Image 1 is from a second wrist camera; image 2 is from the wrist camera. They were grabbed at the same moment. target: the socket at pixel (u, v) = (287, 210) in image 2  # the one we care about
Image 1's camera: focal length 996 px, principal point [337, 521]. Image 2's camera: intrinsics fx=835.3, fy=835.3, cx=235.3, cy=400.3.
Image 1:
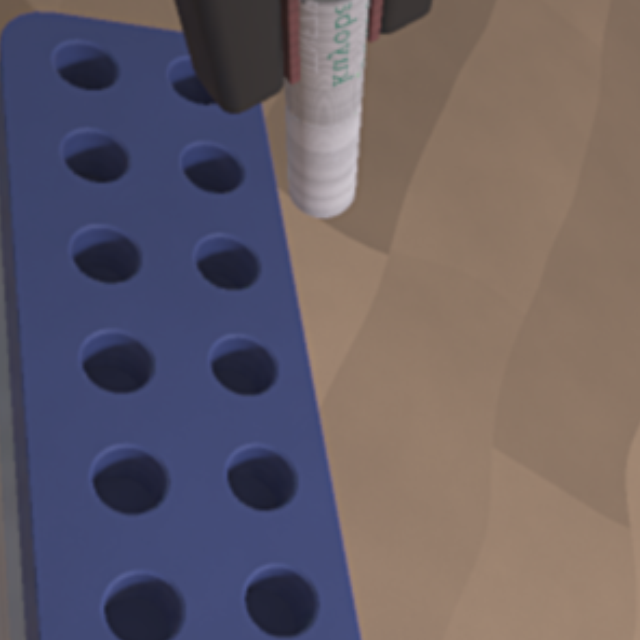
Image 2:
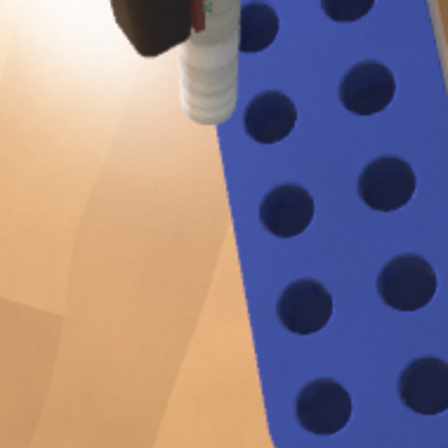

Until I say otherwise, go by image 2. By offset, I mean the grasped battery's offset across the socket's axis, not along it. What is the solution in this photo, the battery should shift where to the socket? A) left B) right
B
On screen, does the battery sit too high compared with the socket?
Yes
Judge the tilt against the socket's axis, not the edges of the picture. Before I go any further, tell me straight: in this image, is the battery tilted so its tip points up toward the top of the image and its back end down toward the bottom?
No
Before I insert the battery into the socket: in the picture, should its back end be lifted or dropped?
Dropped
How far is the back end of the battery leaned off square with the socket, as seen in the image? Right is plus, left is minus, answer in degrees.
17°
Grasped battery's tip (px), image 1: [321, 189]
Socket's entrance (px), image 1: [227, 261]
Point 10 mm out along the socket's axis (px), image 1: [240, 227]
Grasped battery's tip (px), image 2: [208, 102]
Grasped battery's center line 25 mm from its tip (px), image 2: [207, 8]
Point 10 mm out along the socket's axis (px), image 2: [277, 195]
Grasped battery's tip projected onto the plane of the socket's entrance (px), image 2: [255, 168]
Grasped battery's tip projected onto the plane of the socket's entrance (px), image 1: [264, 314]
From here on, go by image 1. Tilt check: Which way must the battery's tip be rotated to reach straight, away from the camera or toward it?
The tip must be rotated 14° toward the camera.
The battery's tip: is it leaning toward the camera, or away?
away
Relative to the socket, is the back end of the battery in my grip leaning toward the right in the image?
No
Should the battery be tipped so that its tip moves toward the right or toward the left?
Its tip should move toward the left.
